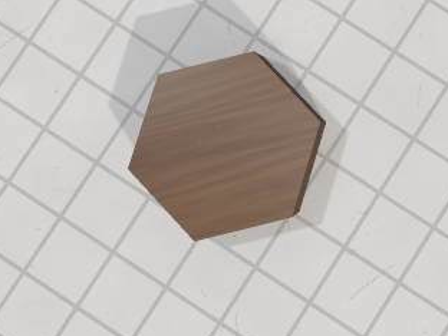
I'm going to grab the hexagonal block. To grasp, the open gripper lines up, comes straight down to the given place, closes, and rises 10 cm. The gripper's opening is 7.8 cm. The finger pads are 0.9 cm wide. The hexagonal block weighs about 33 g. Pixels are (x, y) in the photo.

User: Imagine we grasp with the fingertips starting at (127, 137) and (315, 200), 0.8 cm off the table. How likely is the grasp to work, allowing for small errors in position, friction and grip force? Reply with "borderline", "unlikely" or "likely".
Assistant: likely
